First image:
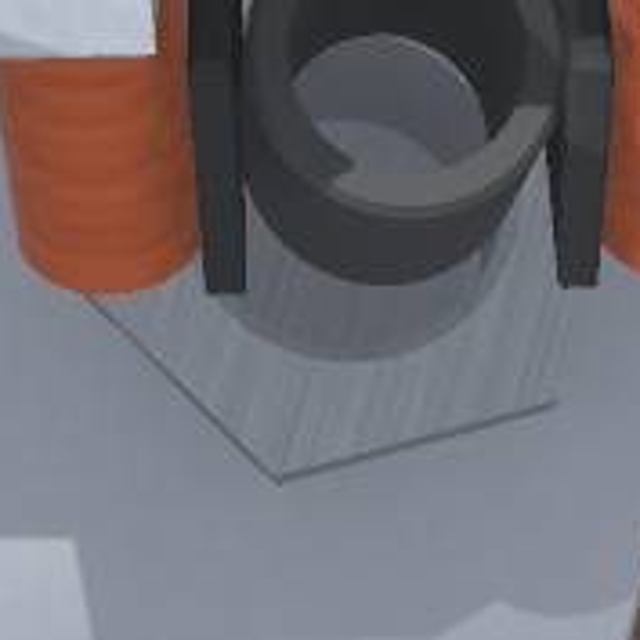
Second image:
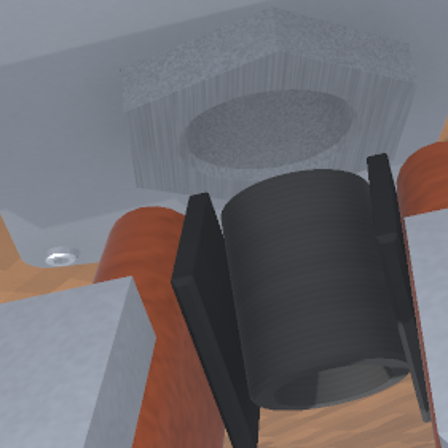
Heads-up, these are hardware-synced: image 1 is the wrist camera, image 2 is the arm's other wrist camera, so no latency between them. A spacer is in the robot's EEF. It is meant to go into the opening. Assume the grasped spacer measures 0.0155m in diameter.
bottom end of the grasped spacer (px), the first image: x=382, y=141
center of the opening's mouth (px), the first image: x=349, y=186
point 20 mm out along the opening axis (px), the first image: x=355, y=106
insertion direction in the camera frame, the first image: [-0.06, -0.04, 1.00]
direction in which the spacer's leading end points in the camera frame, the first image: [-0.10, -0.03, 0.99]
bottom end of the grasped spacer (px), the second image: x=296, y=206
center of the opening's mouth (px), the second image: x=270, y=138
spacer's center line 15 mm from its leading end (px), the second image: x=325, y=348
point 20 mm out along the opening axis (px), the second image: x=298, y=319
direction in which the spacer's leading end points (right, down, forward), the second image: [-0.20, -0.84, 0.51]
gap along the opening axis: 8.6 mm
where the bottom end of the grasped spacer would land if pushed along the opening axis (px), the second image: x=284, y=132
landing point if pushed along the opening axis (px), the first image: x=378, y=174

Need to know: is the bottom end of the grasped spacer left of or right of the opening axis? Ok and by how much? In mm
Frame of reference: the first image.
right, 1.6 mm

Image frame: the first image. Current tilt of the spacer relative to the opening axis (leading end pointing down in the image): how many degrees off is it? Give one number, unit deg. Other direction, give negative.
1

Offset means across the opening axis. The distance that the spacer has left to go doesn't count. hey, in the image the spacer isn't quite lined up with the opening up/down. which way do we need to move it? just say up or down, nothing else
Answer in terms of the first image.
down

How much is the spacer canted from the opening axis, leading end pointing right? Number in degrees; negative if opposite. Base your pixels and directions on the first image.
-2

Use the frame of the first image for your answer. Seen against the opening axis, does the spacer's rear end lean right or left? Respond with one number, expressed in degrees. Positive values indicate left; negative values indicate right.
-2

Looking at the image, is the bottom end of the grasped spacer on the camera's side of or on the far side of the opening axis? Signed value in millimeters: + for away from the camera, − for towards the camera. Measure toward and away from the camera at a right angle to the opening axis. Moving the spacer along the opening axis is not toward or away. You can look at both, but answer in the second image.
-0.9
